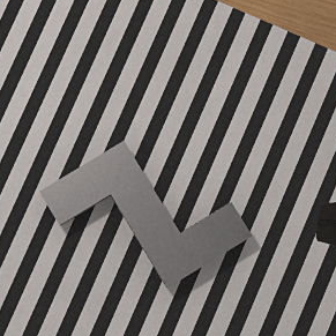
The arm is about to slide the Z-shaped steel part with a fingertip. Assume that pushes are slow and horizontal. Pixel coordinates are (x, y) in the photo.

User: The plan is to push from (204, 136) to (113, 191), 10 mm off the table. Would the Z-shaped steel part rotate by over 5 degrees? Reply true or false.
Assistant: true
